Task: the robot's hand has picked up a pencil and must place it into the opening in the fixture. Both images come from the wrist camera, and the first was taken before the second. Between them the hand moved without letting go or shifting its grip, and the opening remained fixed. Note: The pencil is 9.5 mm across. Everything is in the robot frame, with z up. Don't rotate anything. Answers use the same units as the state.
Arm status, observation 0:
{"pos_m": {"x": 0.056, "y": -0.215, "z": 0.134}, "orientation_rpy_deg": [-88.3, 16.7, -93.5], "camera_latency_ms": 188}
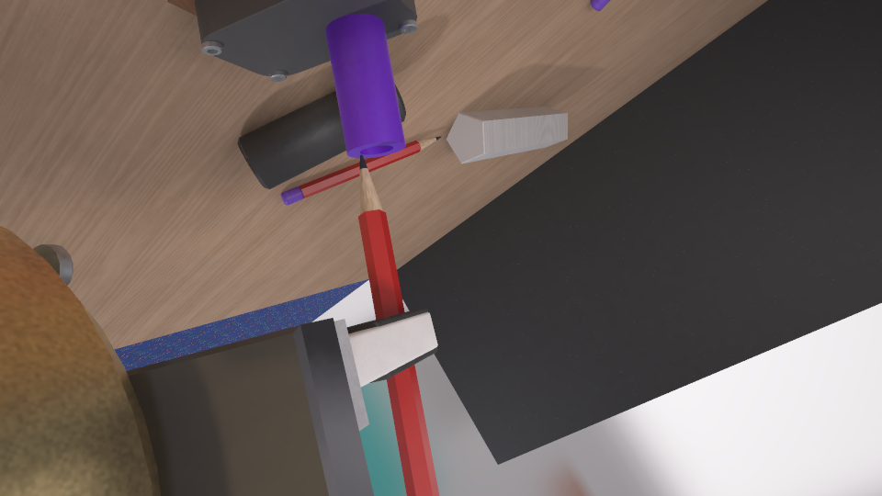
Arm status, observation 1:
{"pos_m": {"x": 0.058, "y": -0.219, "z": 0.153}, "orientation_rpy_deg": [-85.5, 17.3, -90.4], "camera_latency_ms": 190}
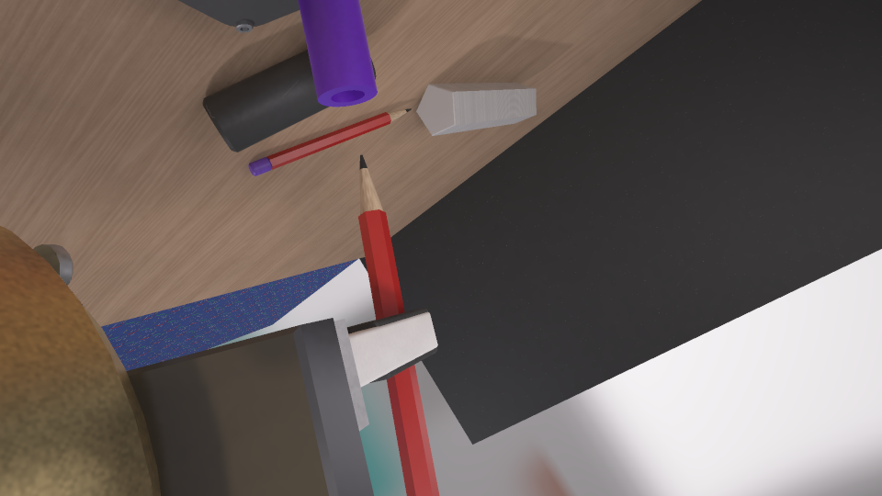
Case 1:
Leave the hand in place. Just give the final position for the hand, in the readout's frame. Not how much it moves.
{"x": 0.058, "y": -0.219, "z": 0.153}
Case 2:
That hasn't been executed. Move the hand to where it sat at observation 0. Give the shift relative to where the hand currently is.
{"x": -0.002, "y": 0.004, "z": -0.019}
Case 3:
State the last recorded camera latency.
190 ms
